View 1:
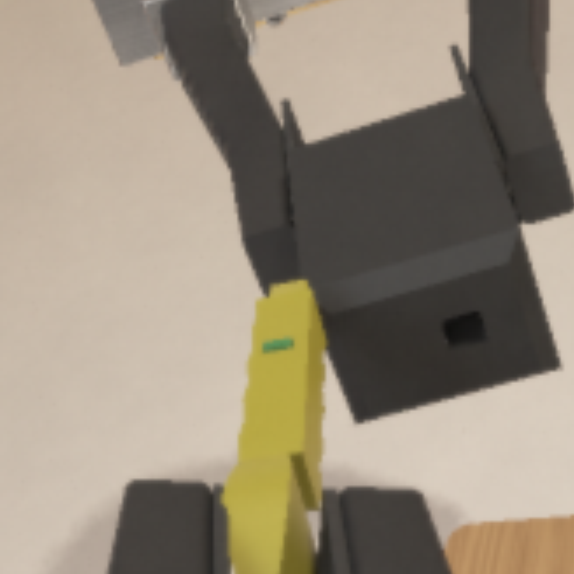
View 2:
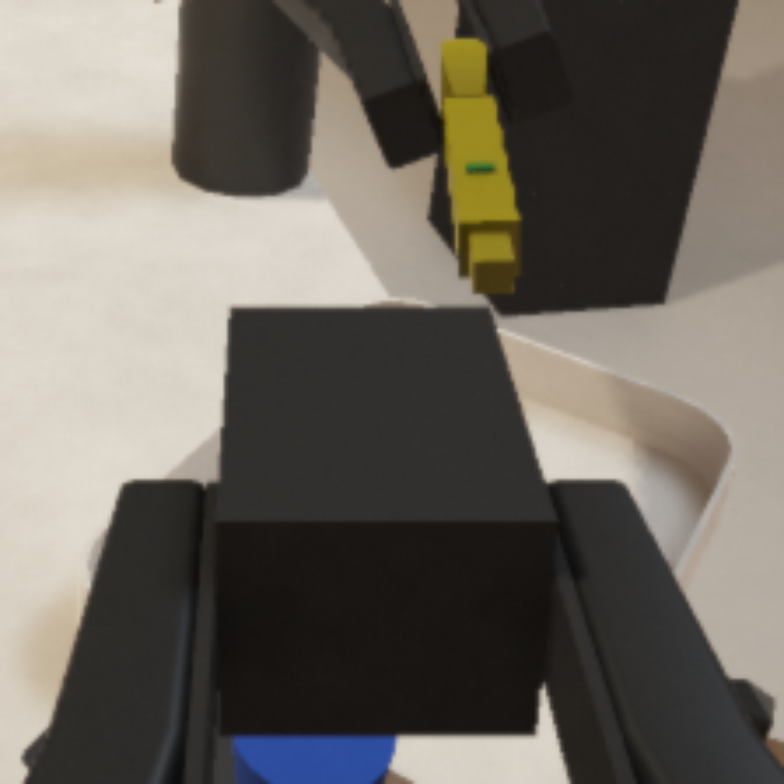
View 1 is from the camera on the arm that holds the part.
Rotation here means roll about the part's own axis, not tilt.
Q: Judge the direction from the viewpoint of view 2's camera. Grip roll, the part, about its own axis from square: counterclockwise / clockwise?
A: clockwise
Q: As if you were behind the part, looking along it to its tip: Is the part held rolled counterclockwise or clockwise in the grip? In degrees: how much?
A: counterclockwise, 18 degrees
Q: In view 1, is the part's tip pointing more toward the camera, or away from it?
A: away
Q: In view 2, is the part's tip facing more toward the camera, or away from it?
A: toward
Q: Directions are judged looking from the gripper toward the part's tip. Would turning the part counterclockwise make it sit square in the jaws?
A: no
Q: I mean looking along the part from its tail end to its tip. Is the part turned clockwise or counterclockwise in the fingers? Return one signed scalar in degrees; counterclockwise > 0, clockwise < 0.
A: +18
